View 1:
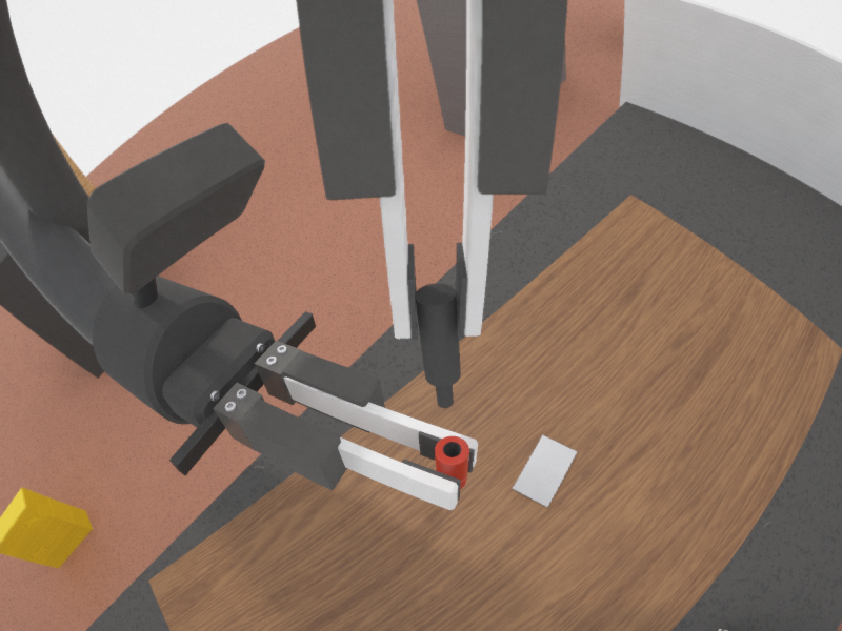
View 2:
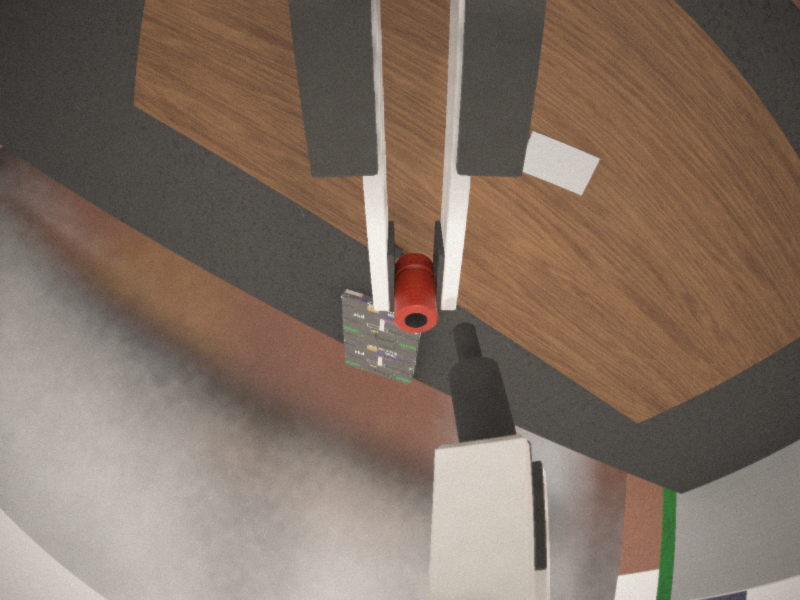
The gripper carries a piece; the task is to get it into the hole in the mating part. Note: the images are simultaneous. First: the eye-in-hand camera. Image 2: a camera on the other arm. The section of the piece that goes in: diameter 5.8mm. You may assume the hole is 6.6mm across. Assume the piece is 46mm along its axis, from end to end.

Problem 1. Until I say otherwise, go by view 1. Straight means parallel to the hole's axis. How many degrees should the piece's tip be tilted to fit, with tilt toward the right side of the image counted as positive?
-3°

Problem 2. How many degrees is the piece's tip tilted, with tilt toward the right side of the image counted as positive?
3°

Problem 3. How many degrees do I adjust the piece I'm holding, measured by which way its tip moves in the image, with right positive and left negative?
-3°

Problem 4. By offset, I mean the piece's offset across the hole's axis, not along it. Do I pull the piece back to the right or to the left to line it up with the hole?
right

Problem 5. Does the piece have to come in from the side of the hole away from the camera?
Yes

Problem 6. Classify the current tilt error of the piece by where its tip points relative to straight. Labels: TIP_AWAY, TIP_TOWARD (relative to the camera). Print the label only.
TIP_TOWARD
